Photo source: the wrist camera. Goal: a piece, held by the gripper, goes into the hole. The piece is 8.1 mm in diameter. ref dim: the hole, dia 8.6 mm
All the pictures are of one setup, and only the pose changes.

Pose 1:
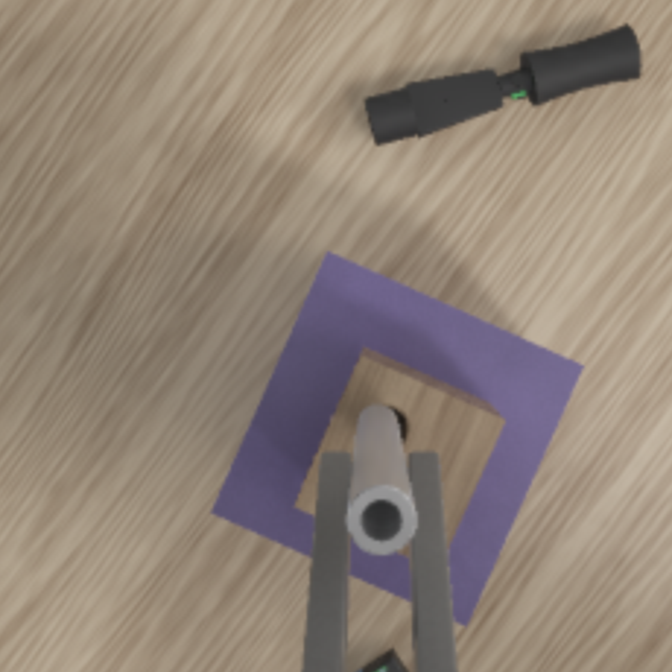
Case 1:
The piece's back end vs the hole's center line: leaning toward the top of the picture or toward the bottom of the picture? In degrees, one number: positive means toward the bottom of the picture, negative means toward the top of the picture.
0

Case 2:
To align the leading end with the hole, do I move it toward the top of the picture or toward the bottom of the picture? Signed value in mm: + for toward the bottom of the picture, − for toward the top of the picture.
+1
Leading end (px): (377, 424)

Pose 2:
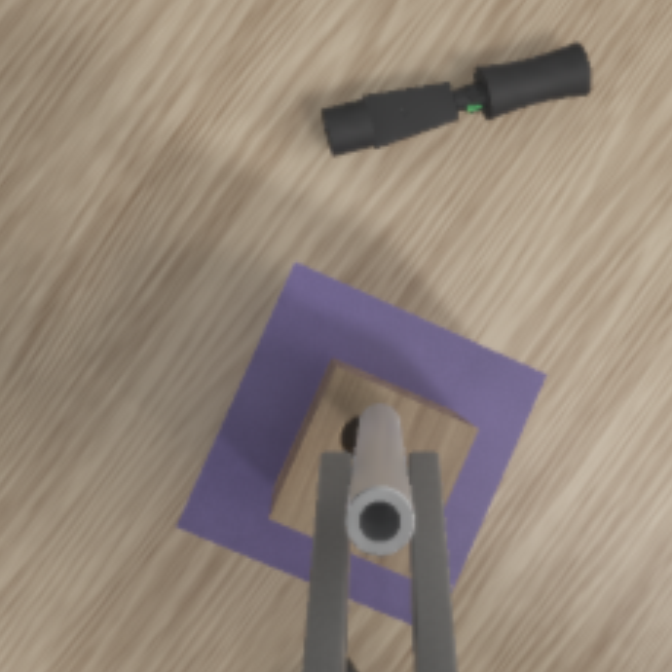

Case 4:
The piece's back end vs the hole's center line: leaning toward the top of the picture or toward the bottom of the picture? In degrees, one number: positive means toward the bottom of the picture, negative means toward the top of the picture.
+1

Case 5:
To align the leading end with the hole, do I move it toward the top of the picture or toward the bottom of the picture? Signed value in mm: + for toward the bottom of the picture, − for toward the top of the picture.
+3
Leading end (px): (379, 423)

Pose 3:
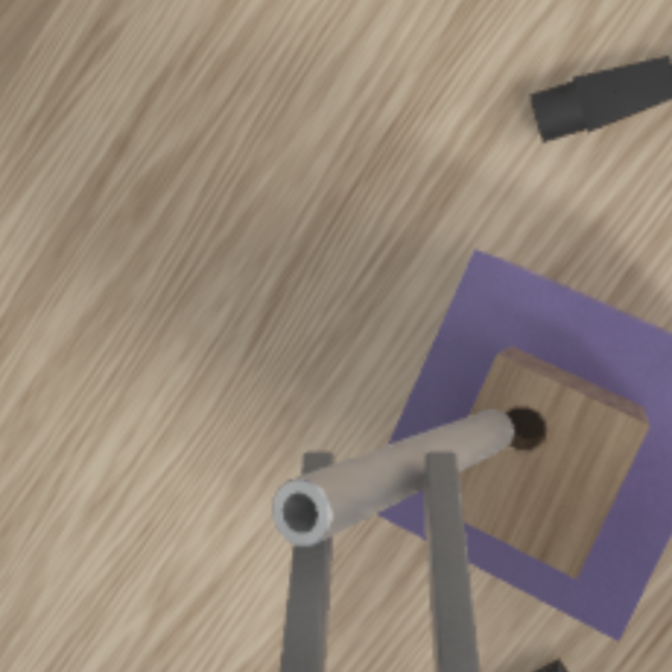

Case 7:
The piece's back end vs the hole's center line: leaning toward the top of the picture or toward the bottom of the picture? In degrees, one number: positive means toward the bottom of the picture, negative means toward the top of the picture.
0

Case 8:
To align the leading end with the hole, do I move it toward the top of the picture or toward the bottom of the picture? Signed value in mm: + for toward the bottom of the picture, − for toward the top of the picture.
0
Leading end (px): (493, 430)

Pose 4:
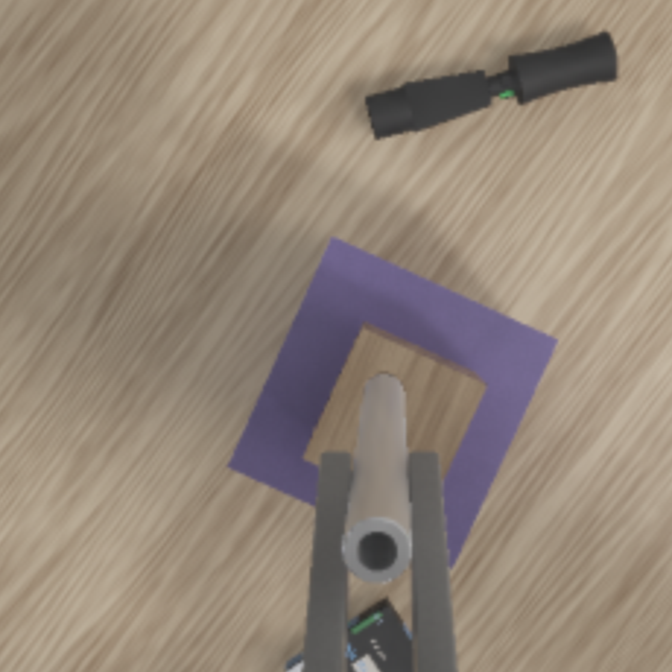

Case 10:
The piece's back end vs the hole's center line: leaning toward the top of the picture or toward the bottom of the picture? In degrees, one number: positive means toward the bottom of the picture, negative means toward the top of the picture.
+6

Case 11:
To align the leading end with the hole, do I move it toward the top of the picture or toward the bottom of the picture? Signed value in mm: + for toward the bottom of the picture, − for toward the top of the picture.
+3
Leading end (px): (383, 394)

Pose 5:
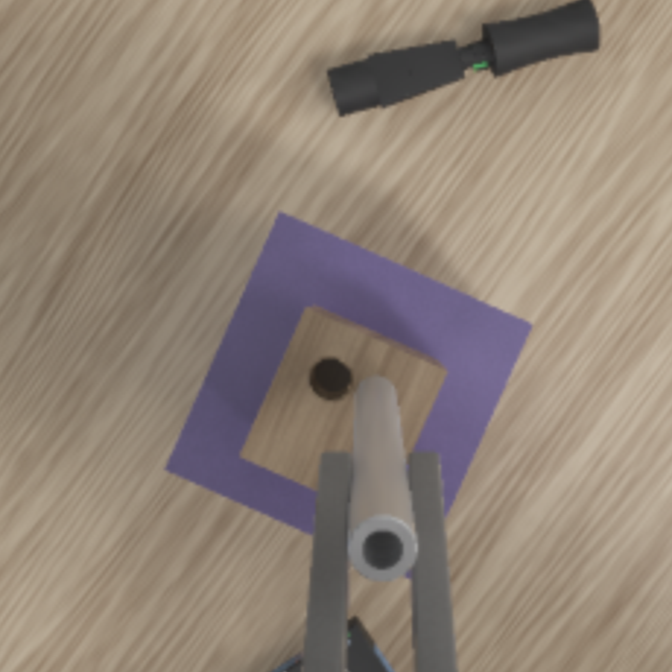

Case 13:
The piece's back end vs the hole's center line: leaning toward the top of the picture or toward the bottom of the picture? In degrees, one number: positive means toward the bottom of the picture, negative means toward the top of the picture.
+7

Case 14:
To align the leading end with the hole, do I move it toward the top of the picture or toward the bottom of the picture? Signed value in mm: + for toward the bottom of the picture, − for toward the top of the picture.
-3
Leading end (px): (375, 395)

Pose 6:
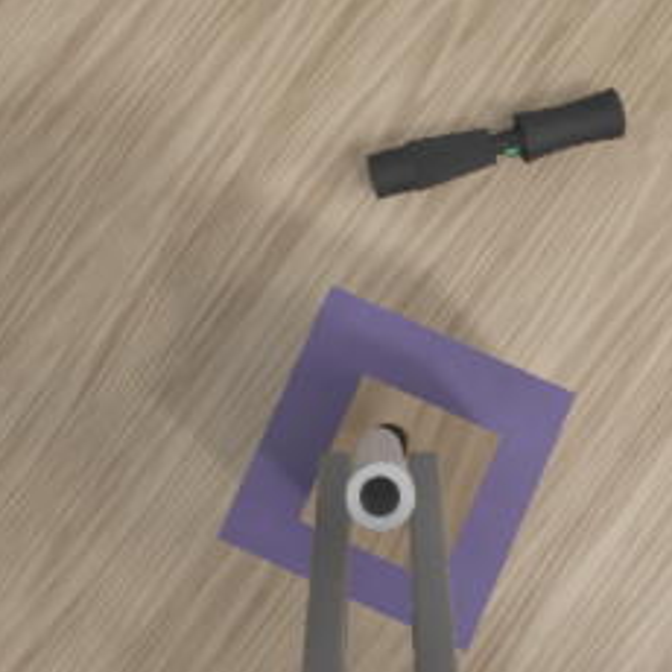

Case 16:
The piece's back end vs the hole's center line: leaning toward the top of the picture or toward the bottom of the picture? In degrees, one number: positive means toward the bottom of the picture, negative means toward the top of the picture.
0

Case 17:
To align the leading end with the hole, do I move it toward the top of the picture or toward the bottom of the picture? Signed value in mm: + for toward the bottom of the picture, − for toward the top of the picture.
0
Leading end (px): (379, 448)

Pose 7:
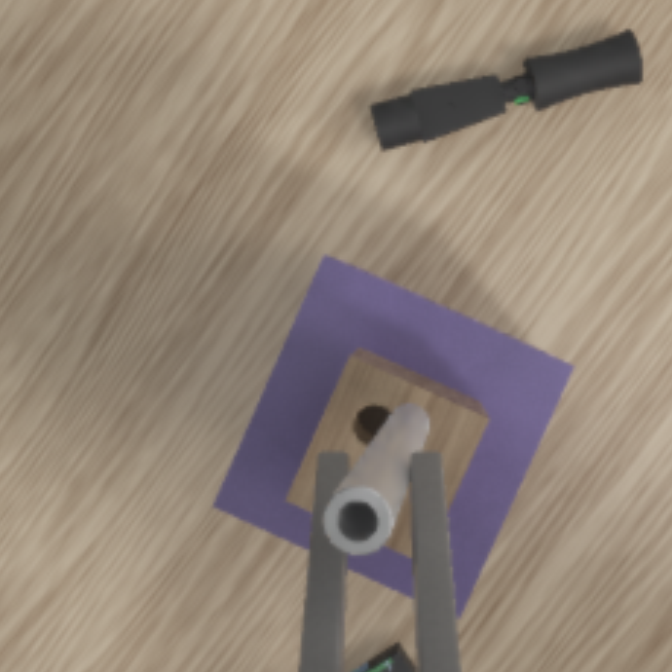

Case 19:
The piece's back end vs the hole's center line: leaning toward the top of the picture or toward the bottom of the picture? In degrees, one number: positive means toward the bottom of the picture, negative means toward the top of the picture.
0

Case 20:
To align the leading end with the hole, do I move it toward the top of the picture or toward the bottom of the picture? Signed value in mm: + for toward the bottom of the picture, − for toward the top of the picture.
+2
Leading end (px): (409, 424)

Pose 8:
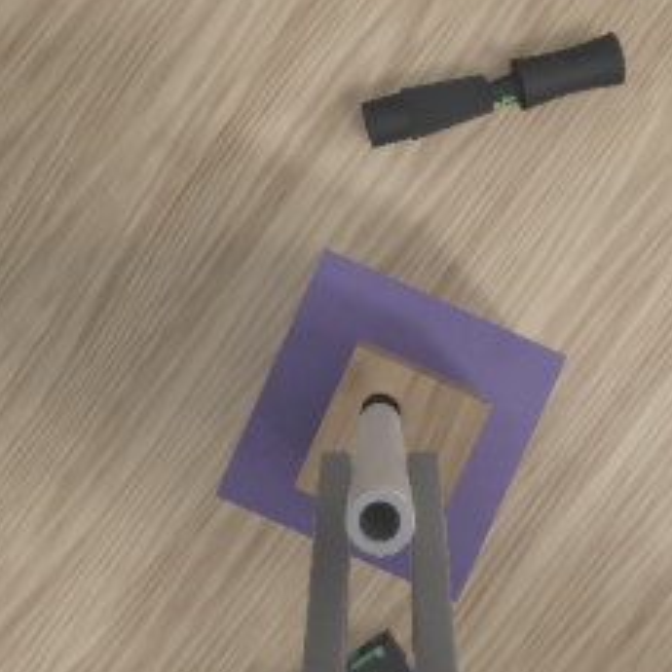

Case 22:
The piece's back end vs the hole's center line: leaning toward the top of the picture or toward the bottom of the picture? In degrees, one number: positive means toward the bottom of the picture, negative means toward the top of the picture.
0

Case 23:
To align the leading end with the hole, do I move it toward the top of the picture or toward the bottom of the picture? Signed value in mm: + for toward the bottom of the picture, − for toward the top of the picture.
0
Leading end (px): (379, 423)
